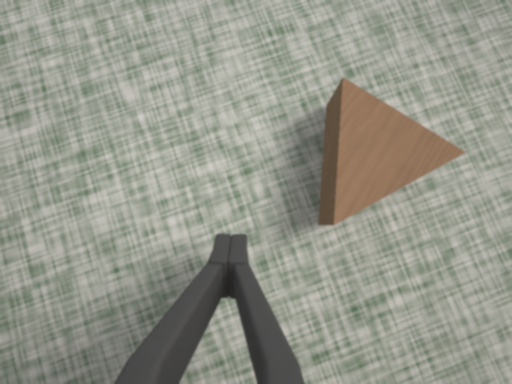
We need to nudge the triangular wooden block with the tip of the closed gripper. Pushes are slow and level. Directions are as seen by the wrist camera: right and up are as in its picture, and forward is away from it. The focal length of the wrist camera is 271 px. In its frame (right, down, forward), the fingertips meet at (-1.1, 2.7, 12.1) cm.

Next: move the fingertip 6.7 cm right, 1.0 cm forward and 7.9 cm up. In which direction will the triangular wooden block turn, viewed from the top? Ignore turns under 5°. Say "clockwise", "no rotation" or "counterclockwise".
clockwise
